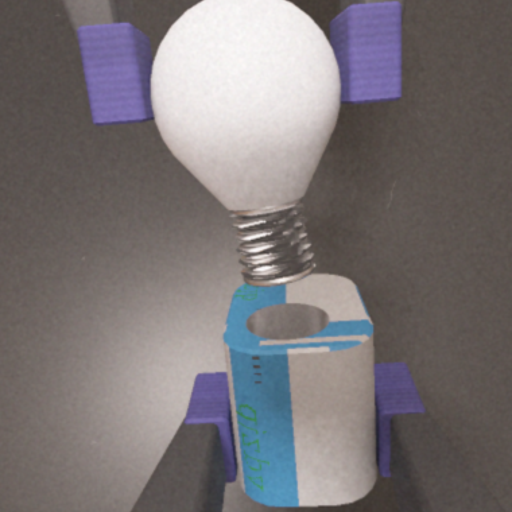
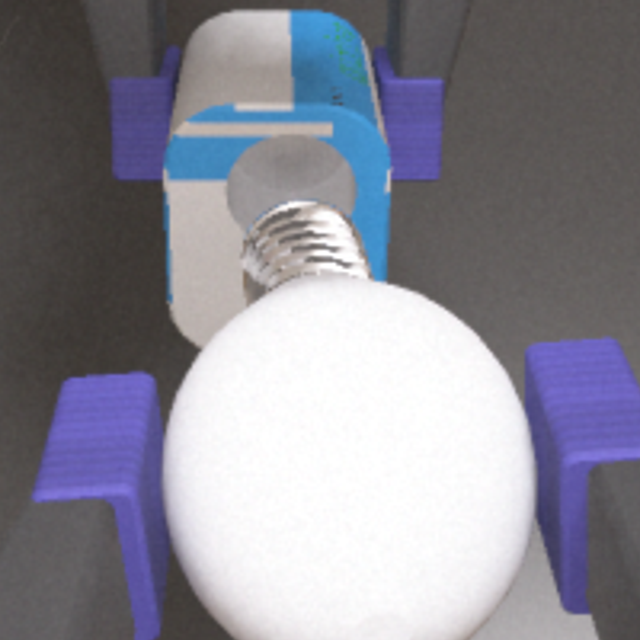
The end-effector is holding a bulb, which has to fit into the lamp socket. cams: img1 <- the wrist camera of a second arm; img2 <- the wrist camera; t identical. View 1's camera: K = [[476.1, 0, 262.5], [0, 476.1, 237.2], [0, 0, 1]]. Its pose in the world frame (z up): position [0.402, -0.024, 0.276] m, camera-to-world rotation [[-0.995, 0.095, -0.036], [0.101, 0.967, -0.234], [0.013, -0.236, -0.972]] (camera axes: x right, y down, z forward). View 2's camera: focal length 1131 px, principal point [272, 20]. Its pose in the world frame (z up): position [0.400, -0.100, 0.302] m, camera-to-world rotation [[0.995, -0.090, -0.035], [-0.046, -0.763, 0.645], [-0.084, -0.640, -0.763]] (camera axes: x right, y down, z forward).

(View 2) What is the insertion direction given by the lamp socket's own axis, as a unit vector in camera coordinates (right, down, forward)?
[0.00, -0.36, 0.93]
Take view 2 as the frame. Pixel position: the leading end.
[300, 248]
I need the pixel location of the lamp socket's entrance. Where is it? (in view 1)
[287, 320]
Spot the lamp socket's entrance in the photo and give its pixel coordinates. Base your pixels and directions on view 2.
[291, 192]
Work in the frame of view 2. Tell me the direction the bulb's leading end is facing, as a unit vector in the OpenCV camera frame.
[-0.10, -0.40, 0.91]
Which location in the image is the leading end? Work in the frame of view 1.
[279, 274]
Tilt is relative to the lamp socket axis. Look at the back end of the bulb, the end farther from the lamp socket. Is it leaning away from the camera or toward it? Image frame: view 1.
Away
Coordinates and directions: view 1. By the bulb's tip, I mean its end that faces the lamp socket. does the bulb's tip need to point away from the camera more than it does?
yes
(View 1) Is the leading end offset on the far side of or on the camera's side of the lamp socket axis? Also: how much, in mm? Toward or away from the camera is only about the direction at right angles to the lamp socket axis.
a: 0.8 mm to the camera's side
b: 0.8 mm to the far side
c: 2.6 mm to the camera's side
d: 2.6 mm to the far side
d
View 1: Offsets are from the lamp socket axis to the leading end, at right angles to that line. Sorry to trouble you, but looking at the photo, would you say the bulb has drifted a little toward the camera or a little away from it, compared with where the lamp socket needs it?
away
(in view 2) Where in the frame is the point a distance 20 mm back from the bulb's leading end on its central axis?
[326, 369]
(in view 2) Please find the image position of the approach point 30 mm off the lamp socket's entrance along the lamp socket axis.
[296, 352]
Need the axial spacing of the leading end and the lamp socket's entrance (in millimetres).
8.1
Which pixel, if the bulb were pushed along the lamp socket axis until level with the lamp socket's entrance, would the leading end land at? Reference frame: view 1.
[282, 314]
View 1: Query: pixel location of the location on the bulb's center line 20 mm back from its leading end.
[259, 168]
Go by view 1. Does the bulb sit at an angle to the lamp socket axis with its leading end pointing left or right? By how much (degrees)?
6° right
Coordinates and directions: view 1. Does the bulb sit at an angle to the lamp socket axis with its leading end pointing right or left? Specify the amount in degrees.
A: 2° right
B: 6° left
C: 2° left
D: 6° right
D
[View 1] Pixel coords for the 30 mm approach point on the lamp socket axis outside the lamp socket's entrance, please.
[275, 157]
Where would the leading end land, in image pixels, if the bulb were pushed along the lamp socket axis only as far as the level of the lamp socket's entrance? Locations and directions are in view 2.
[299, 211]
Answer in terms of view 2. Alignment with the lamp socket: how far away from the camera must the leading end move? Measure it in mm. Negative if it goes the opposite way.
-2.6
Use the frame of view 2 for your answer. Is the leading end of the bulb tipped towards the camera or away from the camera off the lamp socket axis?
towards
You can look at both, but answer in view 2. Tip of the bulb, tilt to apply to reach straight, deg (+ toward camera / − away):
-3°
